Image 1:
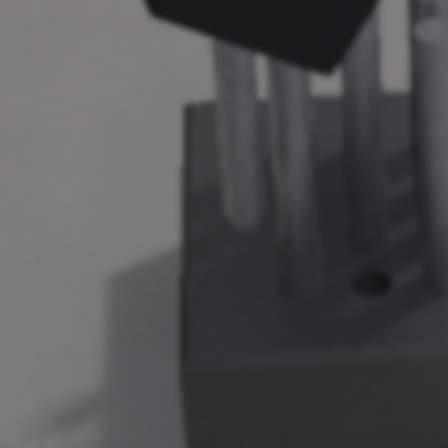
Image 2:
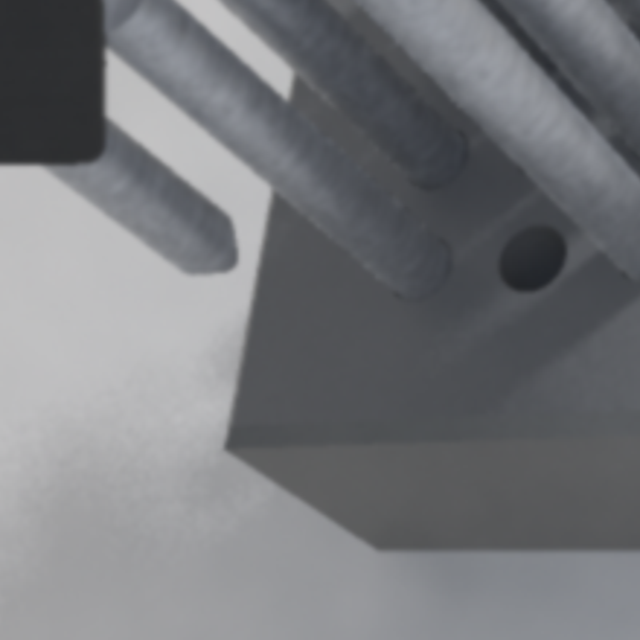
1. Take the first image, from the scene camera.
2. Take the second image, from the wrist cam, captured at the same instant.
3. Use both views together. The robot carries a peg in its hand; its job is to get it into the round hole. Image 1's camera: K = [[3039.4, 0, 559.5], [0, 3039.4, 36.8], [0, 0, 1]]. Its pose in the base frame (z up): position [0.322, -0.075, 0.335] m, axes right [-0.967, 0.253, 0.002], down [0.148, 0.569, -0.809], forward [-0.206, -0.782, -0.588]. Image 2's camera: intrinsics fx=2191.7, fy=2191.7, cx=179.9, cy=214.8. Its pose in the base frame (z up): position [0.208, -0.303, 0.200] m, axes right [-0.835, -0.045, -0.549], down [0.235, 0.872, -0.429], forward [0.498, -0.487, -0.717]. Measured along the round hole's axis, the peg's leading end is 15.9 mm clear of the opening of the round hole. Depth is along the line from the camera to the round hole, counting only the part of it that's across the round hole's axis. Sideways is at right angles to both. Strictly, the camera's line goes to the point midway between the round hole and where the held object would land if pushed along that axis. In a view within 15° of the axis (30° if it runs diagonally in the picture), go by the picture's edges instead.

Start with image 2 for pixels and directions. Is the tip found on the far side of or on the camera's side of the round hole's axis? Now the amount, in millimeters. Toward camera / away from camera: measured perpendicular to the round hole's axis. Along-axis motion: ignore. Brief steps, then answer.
Image 2: tip at (227, 260), round hole at (532, 258)
Image 1: tip at (246, 227), round hole at (371, 283)
Let g be the gap along the axis, d the offset away from image 2's camera, and s the offset downward in image 2
s ≈ 14.5 mm
In image 2 it looks 15.4 mm out along the axis: 0.6 g + 0.8 d - 0.06 s = 15.4
In image 1 it looks -15.7 mm across the axis (right is positive): -0.79 d - 0.62 s = -15.7
Solving: g = 15.8 mm, d = 8.5 mm
So: far side, 8.5 mm
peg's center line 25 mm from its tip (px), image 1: (234, 71)
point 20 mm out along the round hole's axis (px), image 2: (403, 135)
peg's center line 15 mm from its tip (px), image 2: (106, 166)
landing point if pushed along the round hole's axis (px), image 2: (337, 346)
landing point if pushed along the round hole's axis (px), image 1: (254, 320)
